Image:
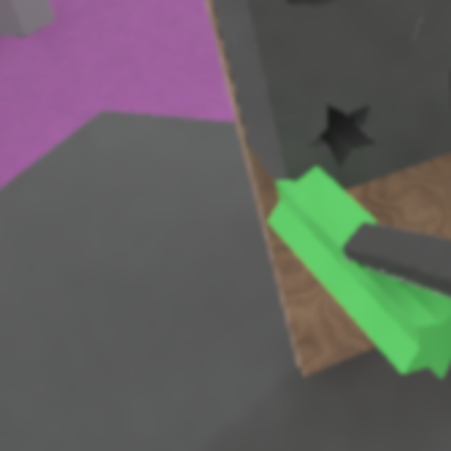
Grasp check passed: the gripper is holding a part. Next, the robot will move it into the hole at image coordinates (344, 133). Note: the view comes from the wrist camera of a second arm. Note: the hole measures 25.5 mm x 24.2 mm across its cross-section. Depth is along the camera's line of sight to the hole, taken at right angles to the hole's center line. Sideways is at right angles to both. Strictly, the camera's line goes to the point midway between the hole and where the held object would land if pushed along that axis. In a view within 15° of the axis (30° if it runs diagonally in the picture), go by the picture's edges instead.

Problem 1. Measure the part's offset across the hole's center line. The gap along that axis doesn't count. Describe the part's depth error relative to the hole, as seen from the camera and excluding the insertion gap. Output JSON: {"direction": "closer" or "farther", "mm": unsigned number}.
{"direction": "farther", "mm": 7.8}
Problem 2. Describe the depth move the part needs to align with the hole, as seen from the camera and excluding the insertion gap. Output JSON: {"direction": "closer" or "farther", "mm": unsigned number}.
{"direction": "closer", "mm": 7.8}
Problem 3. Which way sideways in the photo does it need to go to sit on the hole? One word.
right
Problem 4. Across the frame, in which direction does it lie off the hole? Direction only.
left
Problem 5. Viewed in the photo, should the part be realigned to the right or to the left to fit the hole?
Right
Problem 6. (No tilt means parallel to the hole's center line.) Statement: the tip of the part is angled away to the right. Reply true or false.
false
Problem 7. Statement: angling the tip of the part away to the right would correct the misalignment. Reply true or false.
true
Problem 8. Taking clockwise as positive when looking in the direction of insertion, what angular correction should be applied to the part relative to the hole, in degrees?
14°
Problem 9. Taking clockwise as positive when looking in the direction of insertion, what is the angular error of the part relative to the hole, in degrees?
-14°
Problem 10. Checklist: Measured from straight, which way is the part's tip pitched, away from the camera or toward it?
The tip is pitched 4° toward the camera.
